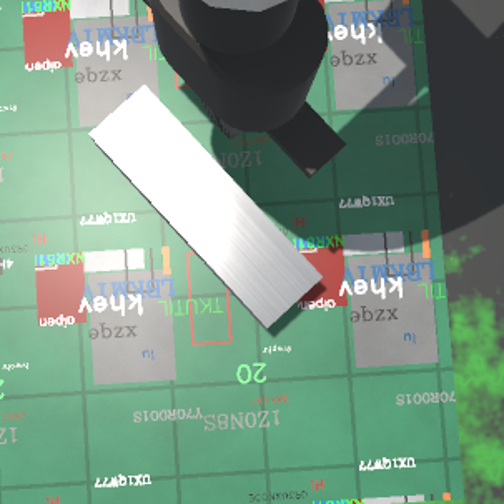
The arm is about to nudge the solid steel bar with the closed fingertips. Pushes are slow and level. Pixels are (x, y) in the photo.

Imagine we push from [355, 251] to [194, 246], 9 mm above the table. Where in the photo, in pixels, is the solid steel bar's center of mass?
[205, 208]

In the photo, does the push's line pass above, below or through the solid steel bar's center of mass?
Below it

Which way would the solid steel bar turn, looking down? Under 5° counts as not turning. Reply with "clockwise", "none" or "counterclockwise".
clockwise
